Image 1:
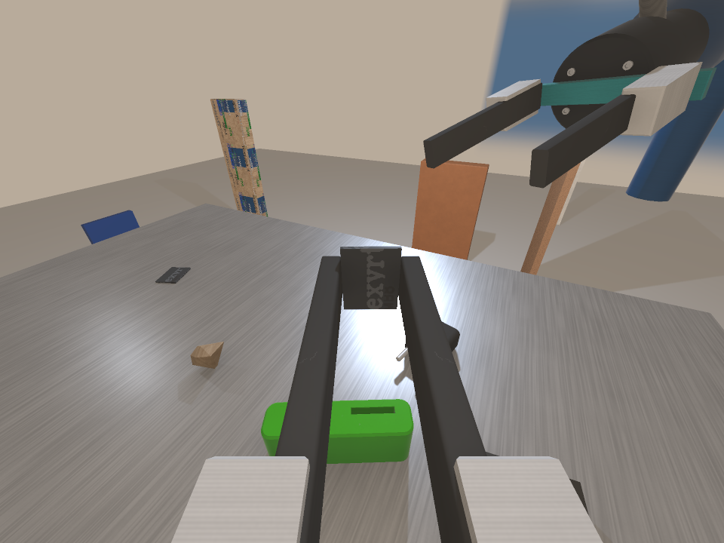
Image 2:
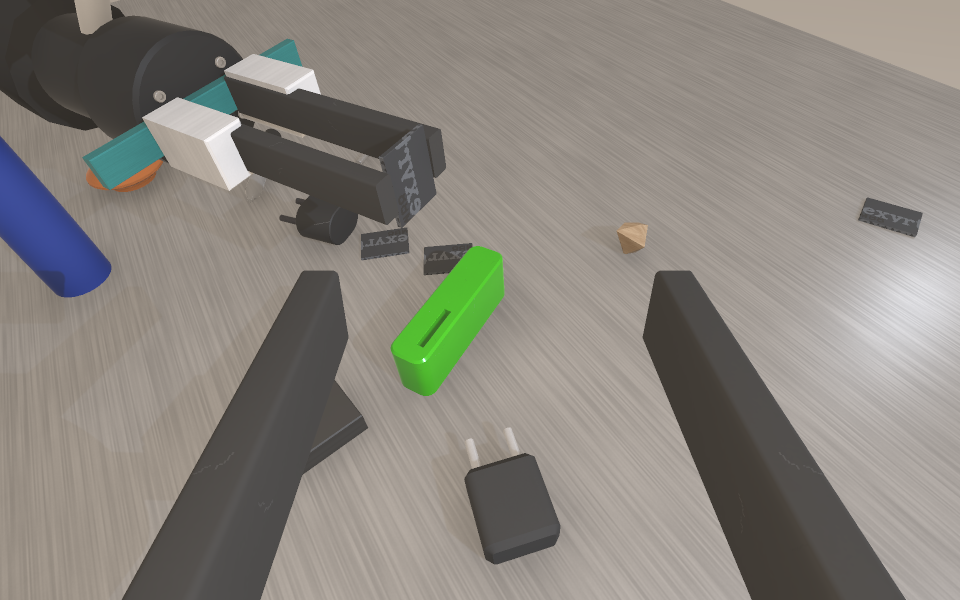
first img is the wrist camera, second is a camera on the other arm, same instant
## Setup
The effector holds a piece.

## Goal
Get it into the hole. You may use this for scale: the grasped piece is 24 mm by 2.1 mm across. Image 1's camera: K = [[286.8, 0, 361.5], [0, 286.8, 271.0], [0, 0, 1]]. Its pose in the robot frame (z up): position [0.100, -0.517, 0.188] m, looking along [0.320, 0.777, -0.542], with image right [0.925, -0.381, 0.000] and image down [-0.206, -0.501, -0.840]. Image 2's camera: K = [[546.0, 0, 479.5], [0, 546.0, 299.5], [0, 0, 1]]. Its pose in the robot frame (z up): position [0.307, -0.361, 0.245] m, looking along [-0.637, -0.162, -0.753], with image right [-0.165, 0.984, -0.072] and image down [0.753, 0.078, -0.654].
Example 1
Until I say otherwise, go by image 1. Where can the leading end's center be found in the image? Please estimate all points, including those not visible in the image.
[370, 308]
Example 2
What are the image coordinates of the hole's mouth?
[372, 410]
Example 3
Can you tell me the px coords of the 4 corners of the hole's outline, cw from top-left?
[350, 407], [394, 406], [395, 412], [350, 414]
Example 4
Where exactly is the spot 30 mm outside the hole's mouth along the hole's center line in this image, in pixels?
[374, 377]
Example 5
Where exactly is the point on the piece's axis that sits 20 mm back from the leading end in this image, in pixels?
[370, 272]
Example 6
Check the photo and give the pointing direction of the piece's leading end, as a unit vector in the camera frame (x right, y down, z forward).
[0.01, 0.82, 0.58]
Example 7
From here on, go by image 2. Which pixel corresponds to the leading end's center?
[417, 210]
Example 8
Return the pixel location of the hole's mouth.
[434, 327]
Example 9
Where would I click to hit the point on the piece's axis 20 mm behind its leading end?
[408, 168]
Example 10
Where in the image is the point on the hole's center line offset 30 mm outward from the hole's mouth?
[425, 288]
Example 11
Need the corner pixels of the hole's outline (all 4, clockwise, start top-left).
[444, 308], [450, 311], [423, 347], [416, 344]
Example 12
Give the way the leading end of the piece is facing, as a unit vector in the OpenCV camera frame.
[0.10, 0.68, 0.73]
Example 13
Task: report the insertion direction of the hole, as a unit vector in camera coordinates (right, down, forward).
[0.07, 0.65, 0.75]
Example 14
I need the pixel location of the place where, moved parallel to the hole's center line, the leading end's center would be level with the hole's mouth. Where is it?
[441, 326]
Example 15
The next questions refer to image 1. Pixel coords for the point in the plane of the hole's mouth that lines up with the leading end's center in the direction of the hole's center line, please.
[368, 406]
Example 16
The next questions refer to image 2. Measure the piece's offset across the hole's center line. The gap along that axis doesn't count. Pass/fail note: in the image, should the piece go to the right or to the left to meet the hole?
To the left
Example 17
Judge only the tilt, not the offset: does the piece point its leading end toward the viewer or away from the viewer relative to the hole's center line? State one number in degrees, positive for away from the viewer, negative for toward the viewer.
-2
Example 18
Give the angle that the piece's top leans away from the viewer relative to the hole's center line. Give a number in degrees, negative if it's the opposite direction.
2
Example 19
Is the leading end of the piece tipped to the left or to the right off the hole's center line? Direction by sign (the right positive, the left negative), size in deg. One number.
1
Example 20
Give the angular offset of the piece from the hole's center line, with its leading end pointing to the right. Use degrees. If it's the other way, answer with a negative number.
1
